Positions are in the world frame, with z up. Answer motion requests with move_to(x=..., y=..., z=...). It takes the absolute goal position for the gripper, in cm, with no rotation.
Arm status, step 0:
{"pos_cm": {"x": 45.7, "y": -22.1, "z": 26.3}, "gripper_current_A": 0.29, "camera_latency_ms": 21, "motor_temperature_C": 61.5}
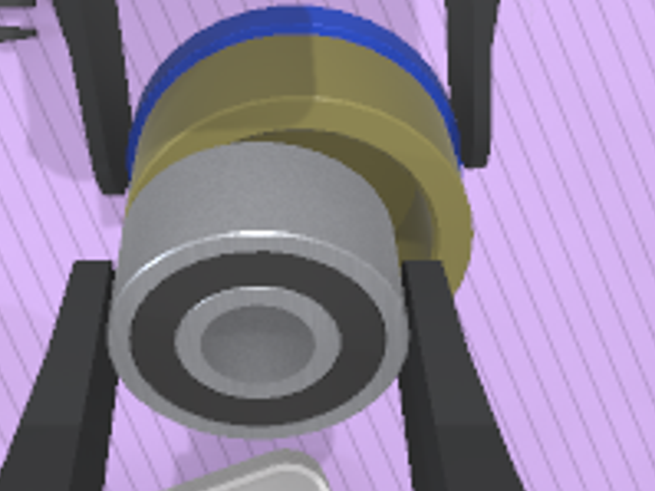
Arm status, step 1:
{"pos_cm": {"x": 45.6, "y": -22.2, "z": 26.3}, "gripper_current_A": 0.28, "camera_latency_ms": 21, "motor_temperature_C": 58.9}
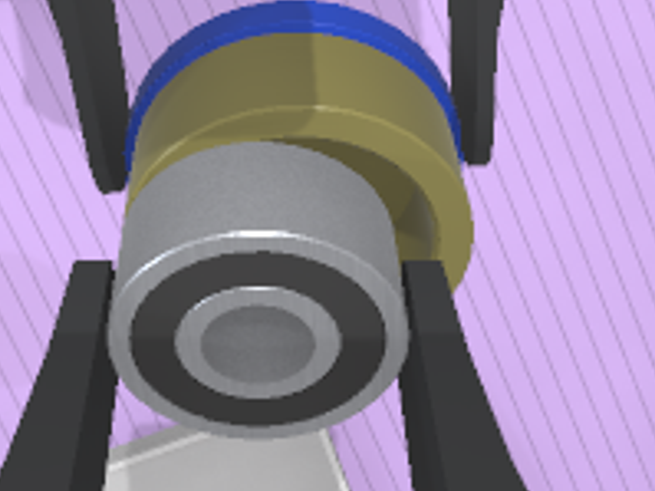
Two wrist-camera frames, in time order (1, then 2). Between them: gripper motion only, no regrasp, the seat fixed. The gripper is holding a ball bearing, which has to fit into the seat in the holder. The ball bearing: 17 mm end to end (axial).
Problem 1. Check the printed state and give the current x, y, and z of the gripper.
{"x": 45.6, "y": -22.2, "z": 26.3}
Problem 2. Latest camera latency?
21 ms
